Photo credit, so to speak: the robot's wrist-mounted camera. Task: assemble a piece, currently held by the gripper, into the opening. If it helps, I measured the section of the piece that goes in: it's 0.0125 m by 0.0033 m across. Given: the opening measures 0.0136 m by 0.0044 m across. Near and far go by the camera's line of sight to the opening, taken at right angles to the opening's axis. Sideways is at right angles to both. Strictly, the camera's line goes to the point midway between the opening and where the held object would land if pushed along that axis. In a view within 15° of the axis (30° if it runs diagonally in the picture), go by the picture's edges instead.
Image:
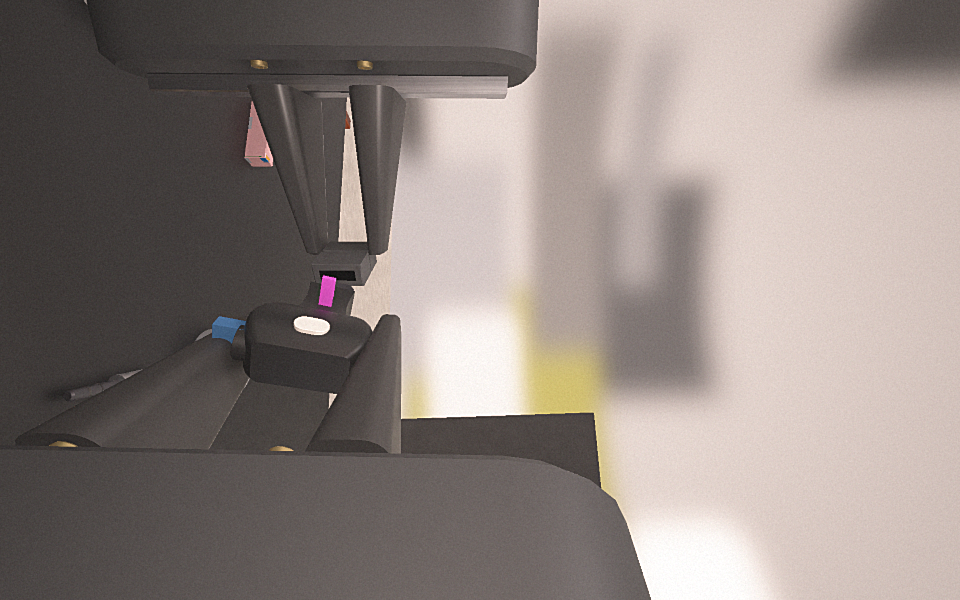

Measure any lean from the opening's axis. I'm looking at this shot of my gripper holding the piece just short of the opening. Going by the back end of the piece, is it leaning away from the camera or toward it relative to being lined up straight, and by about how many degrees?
Toward the camera, 3.9°
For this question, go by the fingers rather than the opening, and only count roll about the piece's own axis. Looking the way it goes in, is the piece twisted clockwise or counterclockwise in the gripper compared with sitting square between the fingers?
It's twisted clockwise in the gripper.
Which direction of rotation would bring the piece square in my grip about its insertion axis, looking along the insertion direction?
Counterclockwise
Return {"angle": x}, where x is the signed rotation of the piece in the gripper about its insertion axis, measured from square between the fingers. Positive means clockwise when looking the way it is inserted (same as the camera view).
{"angle": 16.0}
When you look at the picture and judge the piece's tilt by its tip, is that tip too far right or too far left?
The tip is too far left.
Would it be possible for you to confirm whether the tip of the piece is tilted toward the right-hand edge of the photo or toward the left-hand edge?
It is tilted toward the left-hand edge.
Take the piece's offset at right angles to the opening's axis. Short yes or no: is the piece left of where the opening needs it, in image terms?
No
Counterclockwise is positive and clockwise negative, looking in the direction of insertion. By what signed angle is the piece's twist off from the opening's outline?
-17.6°
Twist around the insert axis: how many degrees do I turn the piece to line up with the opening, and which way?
17.6°, counterclockwise
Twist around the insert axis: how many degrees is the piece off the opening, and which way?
17.6°, clockwise
